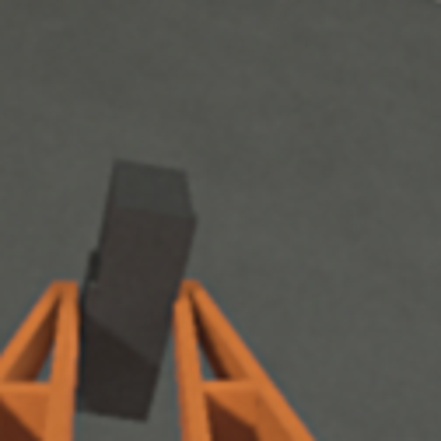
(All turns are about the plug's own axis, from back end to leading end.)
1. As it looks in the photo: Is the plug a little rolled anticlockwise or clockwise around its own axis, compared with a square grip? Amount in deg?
clockwise, 11°

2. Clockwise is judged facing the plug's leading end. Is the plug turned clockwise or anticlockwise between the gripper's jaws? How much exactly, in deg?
anticlockwise, 11°

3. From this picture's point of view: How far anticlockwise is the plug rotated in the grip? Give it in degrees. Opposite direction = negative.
-11
